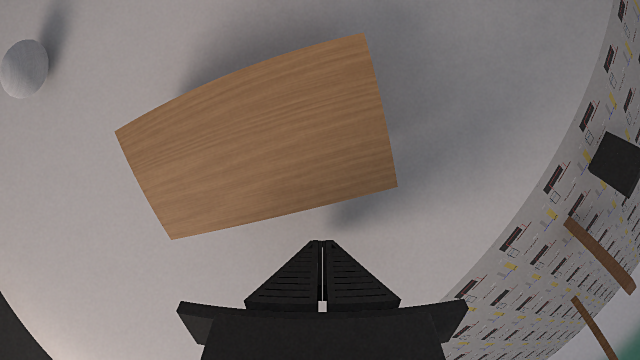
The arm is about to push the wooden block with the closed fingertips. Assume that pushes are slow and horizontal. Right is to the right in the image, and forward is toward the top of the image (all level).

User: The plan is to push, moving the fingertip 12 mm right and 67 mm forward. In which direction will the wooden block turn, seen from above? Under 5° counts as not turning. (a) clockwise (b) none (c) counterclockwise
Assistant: c
